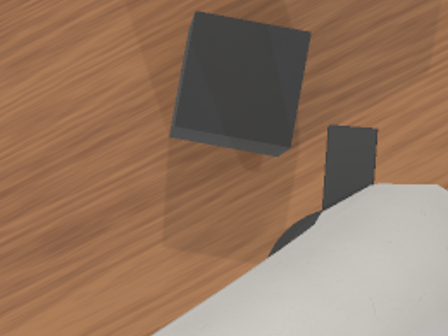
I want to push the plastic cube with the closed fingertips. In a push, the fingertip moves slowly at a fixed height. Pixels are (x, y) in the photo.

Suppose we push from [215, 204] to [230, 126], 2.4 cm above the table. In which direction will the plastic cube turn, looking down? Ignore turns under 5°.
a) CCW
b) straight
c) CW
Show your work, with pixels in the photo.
In the photo, it goes mostly up.
The center of mass is at [237, 86].
The push's line passes through the center of mass.
Pushing up, through the center of mass, slides it with almost no turn.
Answer: b
